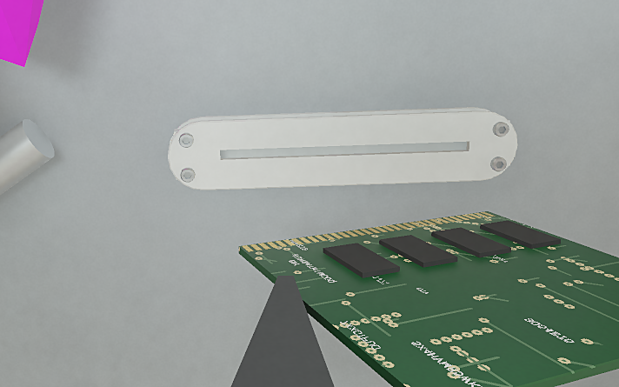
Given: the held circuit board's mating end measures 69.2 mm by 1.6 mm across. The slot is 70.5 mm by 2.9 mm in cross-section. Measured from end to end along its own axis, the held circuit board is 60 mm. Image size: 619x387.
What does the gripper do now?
Swing the held circuit board's tail end 20 degrees left and 3 degrees down in the image, pivoting on its leading end. Turn it 2 degrees counterclockwise, as seen from its tail end. Shift the held circuit board 11.6 mm up in the image. Then slide it straight in.
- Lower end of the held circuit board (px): (372, 230)
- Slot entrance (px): (344, 150)
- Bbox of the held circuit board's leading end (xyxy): [243, 211, 482, 252]
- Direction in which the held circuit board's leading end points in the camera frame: [-0.34, -0.15, 0.93]
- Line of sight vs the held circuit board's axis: 40 degrees
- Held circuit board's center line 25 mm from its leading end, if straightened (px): (408, 278)
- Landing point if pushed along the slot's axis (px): (342, 189)
